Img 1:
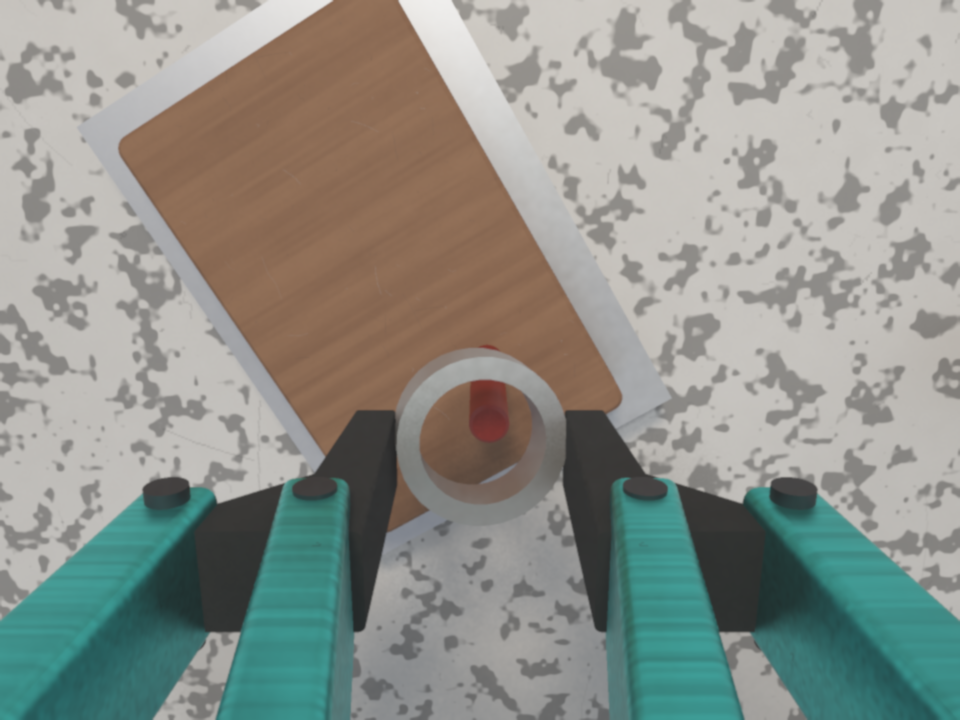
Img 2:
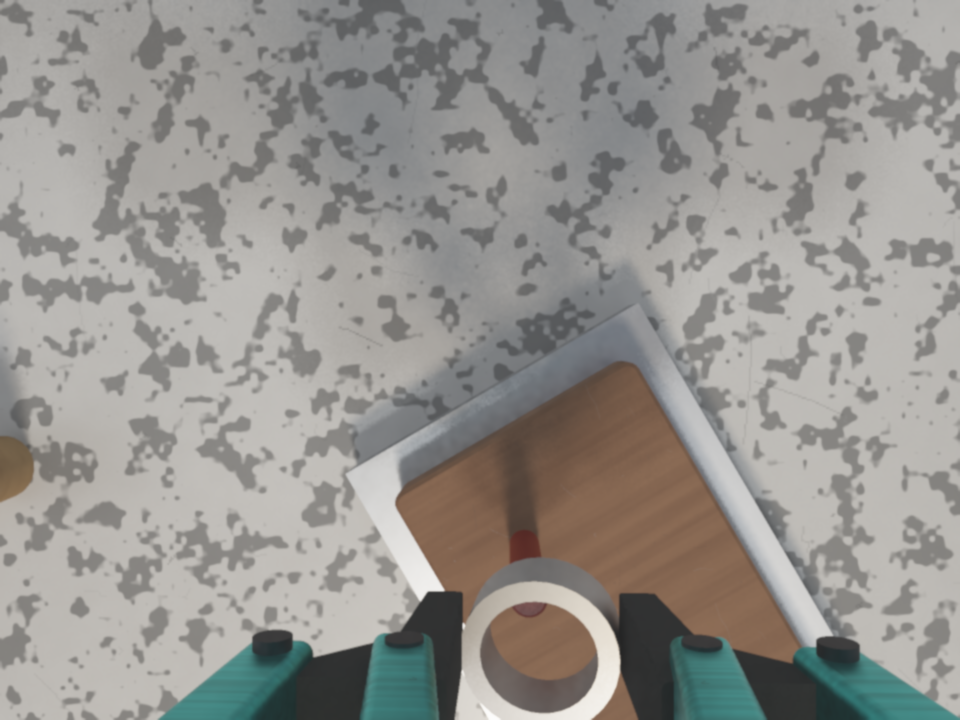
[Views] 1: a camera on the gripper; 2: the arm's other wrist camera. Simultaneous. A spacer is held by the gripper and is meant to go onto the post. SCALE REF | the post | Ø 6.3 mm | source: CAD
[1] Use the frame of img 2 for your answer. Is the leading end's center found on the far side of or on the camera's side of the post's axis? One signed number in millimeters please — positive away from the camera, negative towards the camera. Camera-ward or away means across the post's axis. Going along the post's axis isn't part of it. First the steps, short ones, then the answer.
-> Img 2: leading end at (545, 628), post at (529, 599)
Img 1: leading end at (473, 426), post at (489, 425)
Let g be the gap along the axis, d the offset away from img 2's camera, and s the offset to the right in img 2
s ≈ 2.1 mm
In img 2 it looks 4.4 mm out along the axis: 0.3 g + 0.96 d - 0.02 s = 4.4
In img 1 it looks 0.2 mm out along the axis: 0.34 g - 0.94 d + 0.07 s = 0.2
Solving: g = 6.9 mm, d = 2.5 mm
So: 2.5

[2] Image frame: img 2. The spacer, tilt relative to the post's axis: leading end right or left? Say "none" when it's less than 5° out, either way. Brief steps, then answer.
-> Leading end at (545, 628)
10 mm back along its center line: (538, 659)
If it were straight, that would be at (548, 651)
The difference has a component of 10.6 px left
At about 6.94 px/mm, that's 10.6 / 6.94 = 1.5 mm
Its tail end leans asin(1.5 / 10) = 9° that way, so its leading end points right
So: Right

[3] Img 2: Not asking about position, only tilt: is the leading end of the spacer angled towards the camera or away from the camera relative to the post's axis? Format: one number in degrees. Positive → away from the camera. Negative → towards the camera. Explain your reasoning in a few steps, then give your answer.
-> If it were straight, the spacer would be seen about 19° from end-on
It's seen about 26° from end-on
Its tail end leans 26 - 19 = 7° away from the camera, so its leading end points towards the camera
So: -7

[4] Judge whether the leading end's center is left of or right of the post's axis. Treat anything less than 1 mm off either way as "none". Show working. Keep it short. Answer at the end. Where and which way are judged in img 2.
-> Leading end at (545, 628), post at (529, 599)
Gap along the axis ≈ 7.1 mm
Pushed straight on, it lands at (543, 613)
Its miss has a component of 12.5 px right
Scale that way ≈ 6.09 px/mm
Offset = 12.5 / 6.09 = 2.1 mm
So: Right
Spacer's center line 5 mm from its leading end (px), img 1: (478, 434)
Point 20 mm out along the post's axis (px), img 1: (490, 476)
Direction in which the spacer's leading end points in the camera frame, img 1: [-0.14, -0.14, 0.98]
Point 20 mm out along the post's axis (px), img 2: (532, 643)
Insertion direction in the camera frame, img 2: [0.03, -0.02, 1.00]
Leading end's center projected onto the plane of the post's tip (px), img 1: (474, 411)

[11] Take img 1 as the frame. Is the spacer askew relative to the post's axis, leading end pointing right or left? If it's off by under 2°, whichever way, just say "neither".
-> Left

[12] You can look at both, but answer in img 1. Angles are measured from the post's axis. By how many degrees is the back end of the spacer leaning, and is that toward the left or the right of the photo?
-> 8°, toward the right.
